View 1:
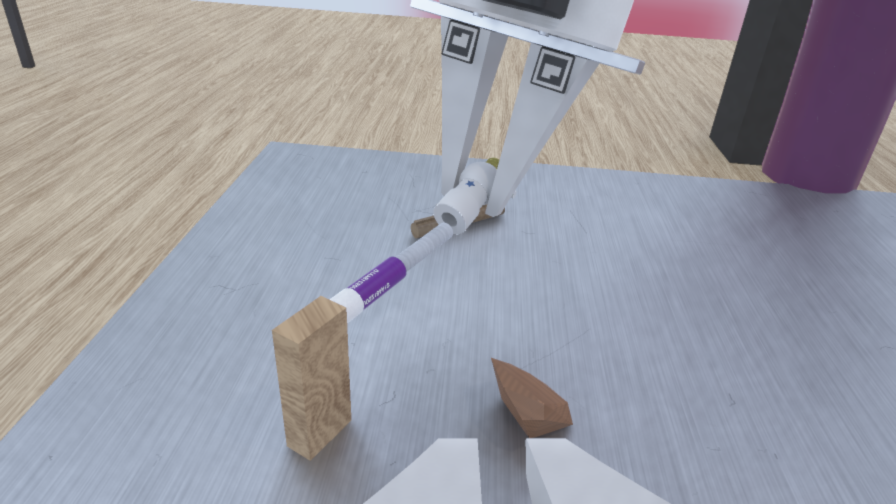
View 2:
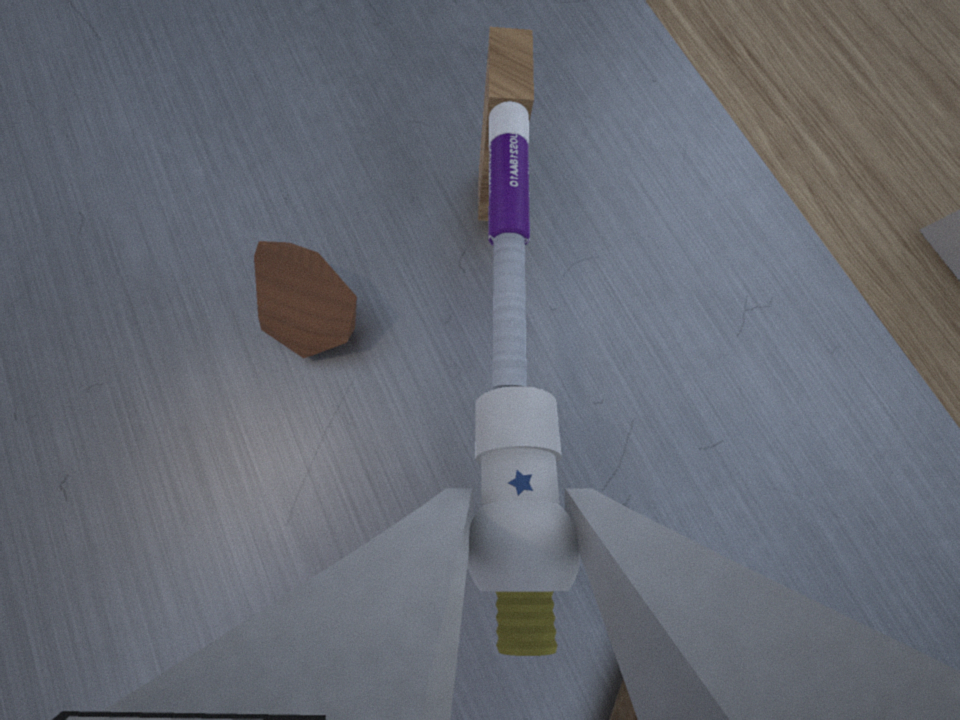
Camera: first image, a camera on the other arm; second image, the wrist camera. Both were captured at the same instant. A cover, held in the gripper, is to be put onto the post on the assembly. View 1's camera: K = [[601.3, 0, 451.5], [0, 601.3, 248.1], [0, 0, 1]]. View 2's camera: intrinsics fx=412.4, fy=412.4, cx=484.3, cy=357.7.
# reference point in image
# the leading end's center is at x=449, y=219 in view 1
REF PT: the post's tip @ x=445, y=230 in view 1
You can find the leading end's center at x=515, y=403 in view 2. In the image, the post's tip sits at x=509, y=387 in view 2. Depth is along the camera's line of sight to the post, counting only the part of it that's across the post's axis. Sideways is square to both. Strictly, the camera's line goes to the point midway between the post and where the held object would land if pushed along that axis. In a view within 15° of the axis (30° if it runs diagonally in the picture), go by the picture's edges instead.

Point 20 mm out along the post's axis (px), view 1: x=466, y=215
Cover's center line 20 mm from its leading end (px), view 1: x=469, y=196
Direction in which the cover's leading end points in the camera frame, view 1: [-0.52, 0.63, -0.58]
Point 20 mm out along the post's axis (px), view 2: x=509, y=469
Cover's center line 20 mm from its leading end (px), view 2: x=519, y=488
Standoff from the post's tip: 4.4 mm
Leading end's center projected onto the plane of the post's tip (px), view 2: x=515, y=385
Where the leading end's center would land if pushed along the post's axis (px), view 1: x=444, y=222

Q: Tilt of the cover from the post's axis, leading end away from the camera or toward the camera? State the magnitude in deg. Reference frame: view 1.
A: 11° away

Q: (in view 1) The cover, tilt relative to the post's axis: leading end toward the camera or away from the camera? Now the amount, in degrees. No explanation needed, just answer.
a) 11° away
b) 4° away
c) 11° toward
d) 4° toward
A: a

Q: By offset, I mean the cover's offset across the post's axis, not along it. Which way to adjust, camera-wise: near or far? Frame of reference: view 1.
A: Far.

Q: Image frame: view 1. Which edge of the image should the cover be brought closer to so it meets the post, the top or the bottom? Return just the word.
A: bottom

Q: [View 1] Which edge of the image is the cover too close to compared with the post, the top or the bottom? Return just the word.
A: top

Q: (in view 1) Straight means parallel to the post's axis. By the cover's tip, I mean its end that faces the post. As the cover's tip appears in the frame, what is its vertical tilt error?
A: Tip tilted down

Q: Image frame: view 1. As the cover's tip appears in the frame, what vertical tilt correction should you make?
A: Tip tilted up
